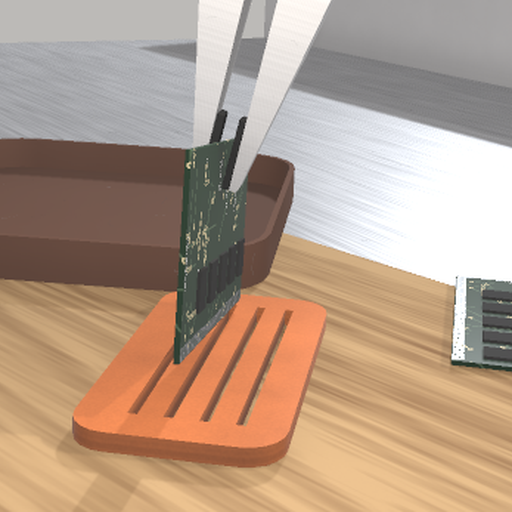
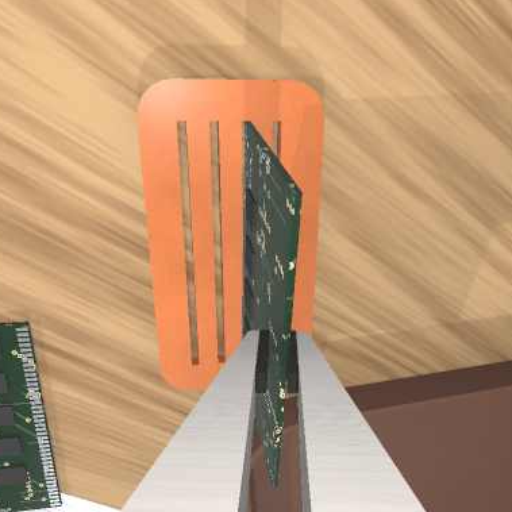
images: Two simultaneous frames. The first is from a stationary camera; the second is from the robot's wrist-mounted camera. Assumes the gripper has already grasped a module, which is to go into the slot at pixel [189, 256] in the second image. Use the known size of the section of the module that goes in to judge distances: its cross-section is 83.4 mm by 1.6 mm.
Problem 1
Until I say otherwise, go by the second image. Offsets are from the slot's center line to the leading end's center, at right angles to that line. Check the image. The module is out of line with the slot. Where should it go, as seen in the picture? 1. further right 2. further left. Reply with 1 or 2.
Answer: 2
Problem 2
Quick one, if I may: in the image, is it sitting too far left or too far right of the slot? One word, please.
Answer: right
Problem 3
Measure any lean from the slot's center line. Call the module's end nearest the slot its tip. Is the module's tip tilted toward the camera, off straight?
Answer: Yes.
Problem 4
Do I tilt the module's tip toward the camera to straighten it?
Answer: No.
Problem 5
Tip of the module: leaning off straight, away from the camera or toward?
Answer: Toward
